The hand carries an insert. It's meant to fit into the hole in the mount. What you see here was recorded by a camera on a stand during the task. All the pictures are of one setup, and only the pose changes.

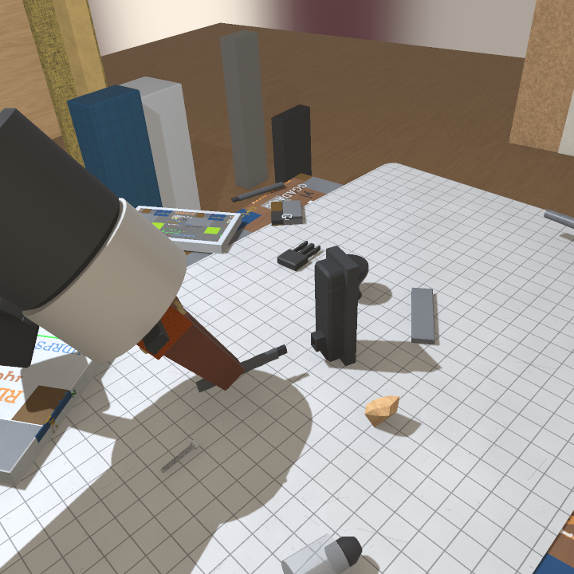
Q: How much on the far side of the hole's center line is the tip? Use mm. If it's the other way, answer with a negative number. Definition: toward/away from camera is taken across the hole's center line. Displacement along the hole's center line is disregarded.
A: -1.7
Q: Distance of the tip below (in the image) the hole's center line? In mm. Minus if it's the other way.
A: -2.0
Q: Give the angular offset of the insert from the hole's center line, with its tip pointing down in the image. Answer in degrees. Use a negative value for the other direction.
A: -4
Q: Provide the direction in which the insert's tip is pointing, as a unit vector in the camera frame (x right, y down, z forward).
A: [0.88, -0.35, 0.31]

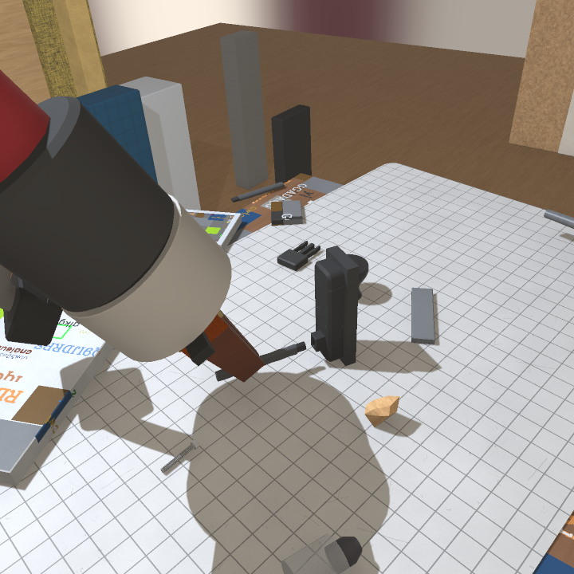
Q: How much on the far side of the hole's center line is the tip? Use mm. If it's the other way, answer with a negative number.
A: 0.1
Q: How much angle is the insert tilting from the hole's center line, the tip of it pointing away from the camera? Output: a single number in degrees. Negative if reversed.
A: 0
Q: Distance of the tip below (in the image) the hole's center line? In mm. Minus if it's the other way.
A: 0.1
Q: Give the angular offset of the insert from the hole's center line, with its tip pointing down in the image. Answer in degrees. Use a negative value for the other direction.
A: 0
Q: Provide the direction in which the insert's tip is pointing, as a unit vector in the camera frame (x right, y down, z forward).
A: [0.91, -0.28, 0.31]

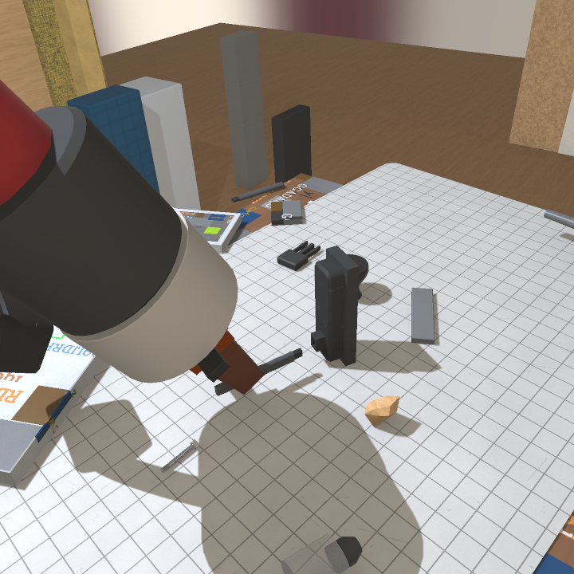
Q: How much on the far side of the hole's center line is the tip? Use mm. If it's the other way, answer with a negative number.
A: -3.2
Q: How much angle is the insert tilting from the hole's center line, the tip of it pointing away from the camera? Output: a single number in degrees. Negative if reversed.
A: 6
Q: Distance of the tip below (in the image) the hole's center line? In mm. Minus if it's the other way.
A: 3.1
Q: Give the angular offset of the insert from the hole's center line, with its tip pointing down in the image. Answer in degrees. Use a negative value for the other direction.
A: -5
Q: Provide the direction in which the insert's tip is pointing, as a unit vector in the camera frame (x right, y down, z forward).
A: [0.85, -0.33, 0.41]

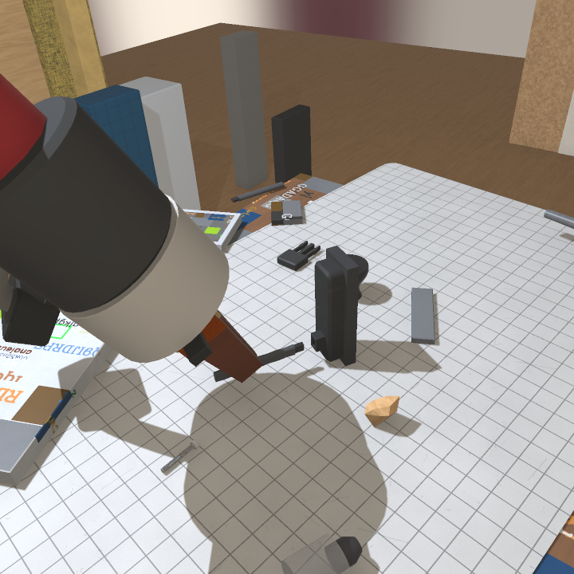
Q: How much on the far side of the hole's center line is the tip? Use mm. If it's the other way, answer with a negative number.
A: 0.0
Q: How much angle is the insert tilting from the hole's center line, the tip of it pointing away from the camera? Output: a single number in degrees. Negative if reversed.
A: 0
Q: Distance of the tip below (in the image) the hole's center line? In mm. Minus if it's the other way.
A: 0.0
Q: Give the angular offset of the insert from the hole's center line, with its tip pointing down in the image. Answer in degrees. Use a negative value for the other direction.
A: 0
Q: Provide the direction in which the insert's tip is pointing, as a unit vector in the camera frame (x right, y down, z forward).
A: [0.91, -0.28, 0.31]

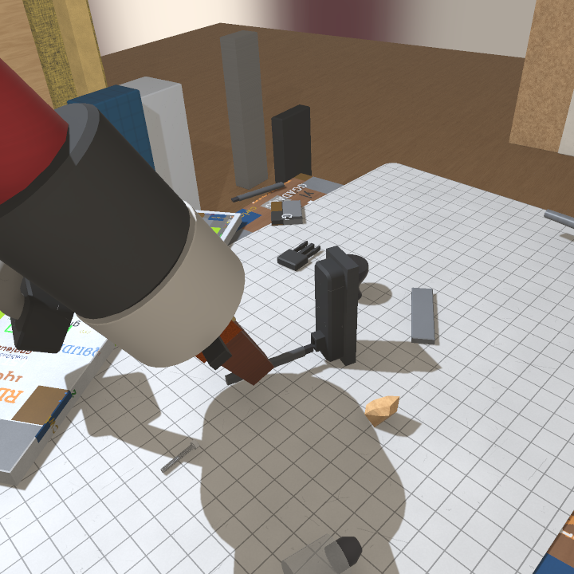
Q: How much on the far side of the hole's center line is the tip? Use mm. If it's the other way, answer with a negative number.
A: 1.5
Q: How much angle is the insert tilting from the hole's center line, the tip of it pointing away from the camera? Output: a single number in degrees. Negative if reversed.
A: 2
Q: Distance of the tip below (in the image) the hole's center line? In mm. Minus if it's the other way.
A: 2.9
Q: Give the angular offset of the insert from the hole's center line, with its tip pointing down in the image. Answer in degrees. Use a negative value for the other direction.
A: -1
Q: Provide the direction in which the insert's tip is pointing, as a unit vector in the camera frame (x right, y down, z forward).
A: [0.89, -0.30, 0.34]

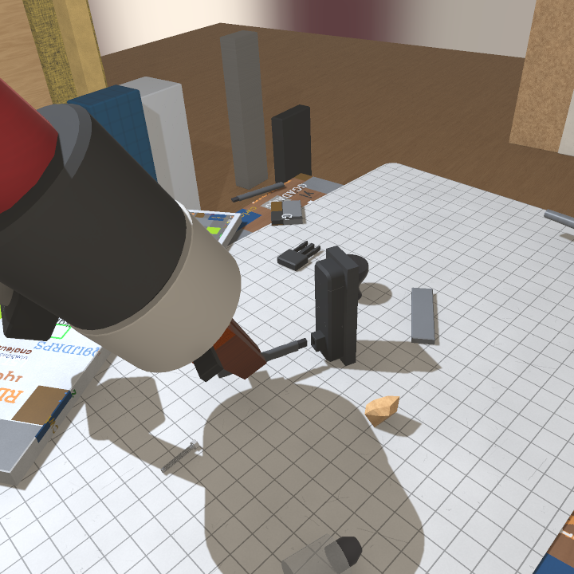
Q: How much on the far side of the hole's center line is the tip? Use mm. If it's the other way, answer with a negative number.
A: -1.7
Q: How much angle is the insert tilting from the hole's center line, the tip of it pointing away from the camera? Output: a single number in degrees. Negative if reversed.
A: 0
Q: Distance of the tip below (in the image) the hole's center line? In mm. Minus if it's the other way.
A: -1.7
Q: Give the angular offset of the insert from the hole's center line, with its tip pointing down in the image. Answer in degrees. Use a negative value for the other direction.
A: 0
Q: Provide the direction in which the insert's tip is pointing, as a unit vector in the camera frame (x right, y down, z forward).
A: [0.91, -0.28, 0.32]

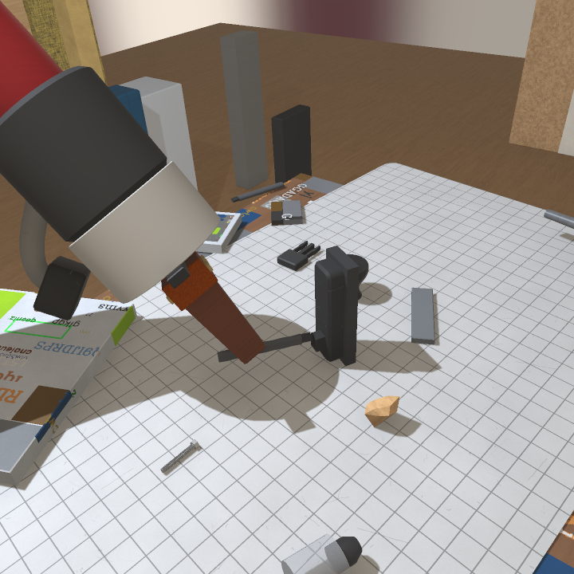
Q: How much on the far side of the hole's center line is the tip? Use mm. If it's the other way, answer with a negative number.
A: -4.4
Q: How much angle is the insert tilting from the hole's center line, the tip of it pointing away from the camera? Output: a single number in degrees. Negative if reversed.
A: -6
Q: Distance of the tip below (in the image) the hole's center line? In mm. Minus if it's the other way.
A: -4.1
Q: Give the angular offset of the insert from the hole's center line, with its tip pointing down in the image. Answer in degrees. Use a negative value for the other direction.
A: 6
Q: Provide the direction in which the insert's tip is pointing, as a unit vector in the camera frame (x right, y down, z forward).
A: [0.96, -0.20, 0.19]

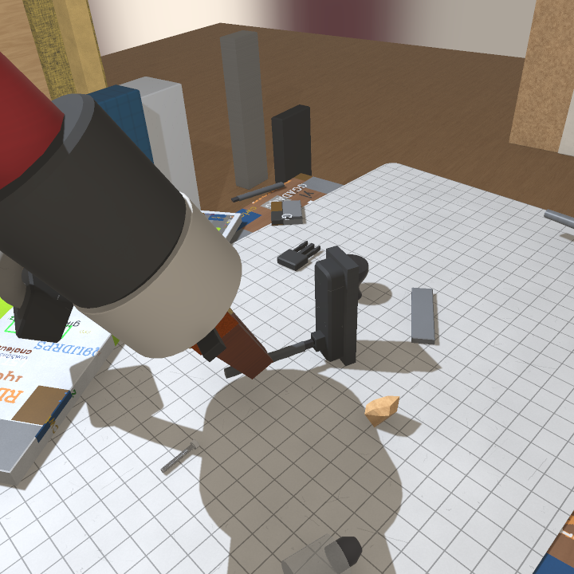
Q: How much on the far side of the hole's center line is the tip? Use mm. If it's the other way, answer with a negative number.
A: -0.2
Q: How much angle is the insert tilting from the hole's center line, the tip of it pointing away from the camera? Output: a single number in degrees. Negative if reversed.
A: 0
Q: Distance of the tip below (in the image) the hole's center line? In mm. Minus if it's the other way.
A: 0.1
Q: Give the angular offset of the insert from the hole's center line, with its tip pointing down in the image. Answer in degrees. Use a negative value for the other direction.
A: 0
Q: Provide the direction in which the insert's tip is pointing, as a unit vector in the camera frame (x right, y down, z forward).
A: [0.91, -0.28, 0.31]
